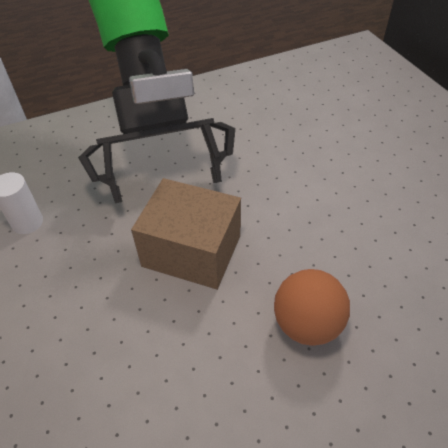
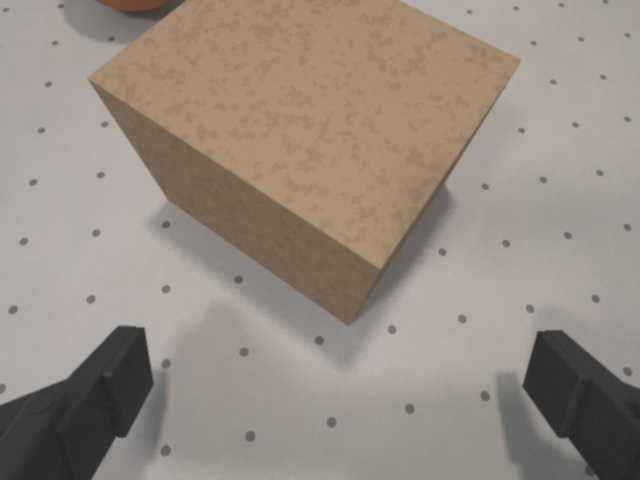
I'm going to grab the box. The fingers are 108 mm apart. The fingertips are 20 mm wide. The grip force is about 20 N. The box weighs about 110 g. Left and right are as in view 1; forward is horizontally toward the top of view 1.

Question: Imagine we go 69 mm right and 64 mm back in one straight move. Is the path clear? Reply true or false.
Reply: false
